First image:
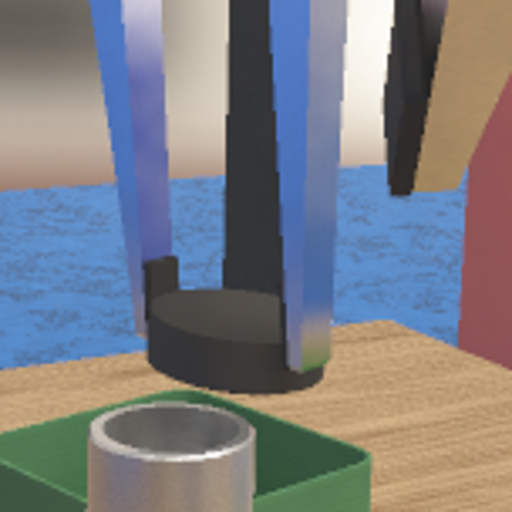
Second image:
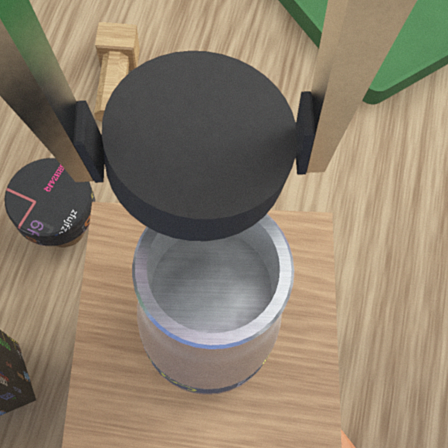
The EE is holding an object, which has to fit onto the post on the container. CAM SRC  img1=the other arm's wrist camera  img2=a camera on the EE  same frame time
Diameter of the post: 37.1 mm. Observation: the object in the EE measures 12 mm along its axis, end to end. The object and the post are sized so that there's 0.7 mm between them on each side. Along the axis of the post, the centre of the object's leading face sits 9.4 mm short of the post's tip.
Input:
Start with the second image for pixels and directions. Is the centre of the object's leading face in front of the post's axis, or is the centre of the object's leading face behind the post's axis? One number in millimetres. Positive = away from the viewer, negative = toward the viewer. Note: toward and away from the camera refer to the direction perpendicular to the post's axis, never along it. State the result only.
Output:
22.8
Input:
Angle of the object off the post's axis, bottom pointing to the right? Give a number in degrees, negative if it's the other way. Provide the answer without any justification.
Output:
-4
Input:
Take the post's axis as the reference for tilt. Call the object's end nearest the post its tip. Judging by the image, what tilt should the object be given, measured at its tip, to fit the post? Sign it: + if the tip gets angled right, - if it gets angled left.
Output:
4°
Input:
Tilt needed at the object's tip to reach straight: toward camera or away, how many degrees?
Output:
Away, 2°
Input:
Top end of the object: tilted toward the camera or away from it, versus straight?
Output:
Away
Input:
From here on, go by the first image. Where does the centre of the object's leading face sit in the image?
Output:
[235, 364]
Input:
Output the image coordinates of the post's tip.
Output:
[171, 428]
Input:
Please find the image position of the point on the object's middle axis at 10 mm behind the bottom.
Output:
[239, 322]
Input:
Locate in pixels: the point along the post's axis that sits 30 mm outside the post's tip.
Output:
[173, 296]
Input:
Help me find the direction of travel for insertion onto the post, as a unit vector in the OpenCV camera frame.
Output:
[-0.03, 0.97, 0.23]
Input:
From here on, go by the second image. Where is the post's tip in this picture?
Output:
[213, 266]
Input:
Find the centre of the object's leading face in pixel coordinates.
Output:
[196, 157]
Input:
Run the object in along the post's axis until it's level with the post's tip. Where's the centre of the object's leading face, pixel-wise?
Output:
[196, 175]
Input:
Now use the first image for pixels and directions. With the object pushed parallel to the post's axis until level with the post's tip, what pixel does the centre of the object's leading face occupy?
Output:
[234, 402]
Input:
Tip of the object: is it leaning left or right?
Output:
Left.
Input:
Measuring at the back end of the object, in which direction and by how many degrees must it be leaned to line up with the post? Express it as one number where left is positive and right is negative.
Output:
+5°
